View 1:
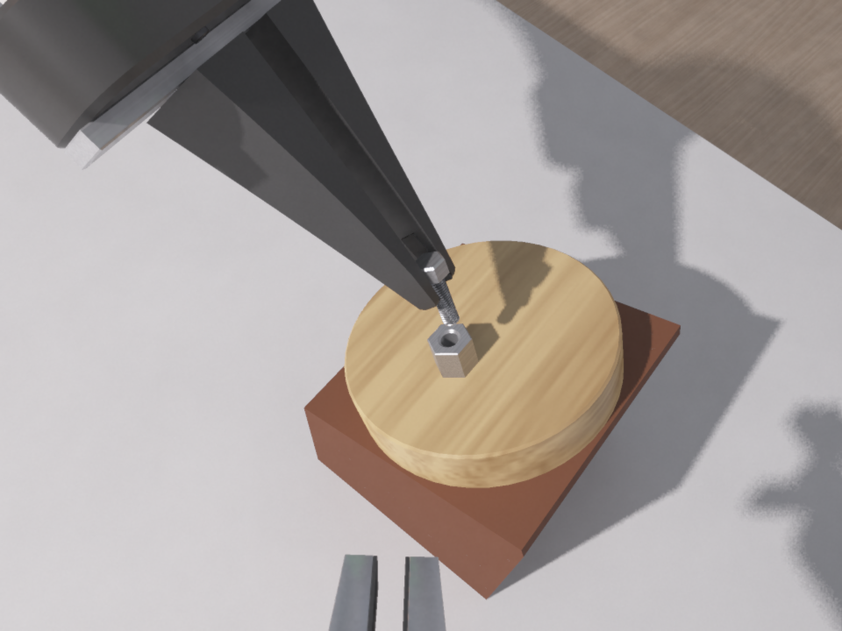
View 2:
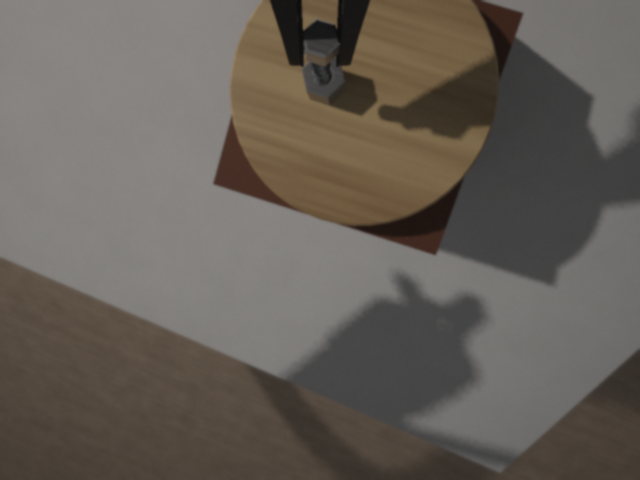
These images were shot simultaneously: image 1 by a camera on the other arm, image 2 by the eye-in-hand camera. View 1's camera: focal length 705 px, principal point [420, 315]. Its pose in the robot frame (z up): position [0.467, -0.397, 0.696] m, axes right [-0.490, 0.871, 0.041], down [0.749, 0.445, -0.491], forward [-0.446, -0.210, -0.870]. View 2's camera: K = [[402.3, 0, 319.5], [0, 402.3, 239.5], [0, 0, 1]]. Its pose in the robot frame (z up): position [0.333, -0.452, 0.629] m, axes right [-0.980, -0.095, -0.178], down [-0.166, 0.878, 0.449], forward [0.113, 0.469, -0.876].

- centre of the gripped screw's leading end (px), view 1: [451, 320]
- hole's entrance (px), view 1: [449, 338]
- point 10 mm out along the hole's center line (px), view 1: [442, 319]
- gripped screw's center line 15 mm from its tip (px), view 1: [438, 287]
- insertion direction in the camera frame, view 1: [0.24, 0.66, 0.72]
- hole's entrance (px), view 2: [323, 74]
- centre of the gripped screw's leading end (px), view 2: [320, 76]
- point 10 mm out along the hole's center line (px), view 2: [320, 66]
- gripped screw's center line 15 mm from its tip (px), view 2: [320, 56]
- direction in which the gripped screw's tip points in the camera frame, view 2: [0.00, -0.01, 1.00]
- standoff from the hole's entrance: 10.4 mm
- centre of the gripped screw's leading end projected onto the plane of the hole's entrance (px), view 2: [322, 84]
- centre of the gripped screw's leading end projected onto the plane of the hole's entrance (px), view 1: [457, 339]
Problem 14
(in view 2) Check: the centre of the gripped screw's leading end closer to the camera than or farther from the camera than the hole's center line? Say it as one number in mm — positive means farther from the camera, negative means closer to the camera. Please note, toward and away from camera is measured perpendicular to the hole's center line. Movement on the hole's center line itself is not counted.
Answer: -3.1
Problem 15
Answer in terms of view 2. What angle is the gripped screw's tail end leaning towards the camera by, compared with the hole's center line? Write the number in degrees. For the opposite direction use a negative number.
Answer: -5.3
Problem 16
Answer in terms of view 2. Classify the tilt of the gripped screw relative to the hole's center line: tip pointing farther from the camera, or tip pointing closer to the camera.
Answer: closer
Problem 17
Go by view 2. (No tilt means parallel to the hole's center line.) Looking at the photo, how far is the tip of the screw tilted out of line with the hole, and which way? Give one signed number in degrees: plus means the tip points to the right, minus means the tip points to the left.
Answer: -6.0°
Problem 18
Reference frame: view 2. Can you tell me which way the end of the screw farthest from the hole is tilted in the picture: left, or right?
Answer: Right
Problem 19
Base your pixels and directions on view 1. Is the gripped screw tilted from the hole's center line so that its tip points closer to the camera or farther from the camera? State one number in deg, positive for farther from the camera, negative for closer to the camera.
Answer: -7.4
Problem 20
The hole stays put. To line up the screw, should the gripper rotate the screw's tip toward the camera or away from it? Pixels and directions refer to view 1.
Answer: Rotate the tip 7.4° away from the camera.
